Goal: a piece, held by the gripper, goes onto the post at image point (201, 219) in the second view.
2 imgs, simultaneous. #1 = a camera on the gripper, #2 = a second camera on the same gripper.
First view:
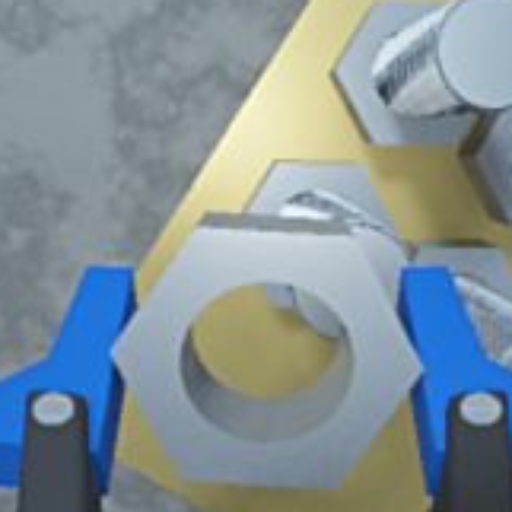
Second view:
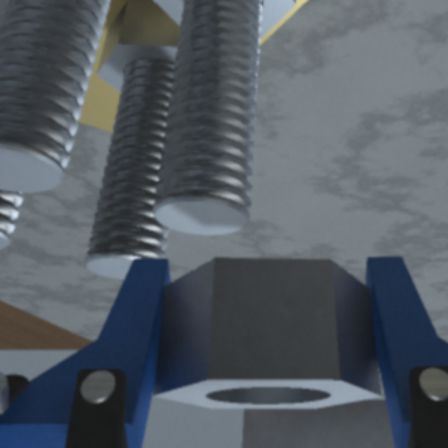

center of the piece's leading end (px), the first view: (267, 328)
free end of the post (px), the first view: (353, 284)
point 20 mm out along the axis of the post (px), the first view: (375, 312)
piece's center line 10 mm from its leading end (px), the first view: (266, 348)
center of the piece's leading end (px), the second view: (267, 286)
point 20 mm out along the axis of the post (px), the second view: (189, 329)
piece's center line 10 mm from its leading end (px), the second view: (268, 348)
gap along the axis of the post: 13.2 mm
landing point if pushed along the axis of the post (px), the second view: (270, 214)
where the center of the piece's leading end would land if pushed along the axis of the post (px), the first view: (263, 308)

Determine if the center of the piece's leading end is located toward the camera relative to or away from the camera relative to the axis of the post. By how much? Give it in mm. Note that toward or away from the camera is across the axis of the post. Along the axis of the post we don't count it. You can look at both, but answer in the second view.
toward, 4.6 mm

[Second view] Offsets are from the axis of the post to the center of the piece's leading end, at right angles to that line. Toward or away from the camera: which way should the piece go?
Away from the camera

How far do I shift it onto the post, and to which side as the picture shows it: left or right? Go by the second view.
13.3 mm to the left

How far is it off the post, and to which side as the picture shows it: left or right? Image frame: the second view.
13.3 mm to the right

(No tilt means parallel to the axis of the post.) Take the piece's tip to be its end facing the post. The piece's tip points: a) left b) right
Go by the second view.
a

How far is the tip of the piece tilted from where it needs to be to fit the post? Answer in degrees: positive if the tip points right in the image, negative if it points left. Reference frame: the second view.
-2.2°

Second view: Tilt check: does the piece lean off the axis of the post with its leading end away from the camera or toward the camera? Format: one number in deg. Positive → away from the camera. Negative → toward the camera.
0.9

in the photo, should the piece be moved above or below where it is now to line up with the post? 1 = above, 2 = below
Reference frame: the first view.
1

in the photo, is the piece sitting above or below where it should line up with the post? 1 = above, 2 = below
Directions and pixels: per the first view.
2
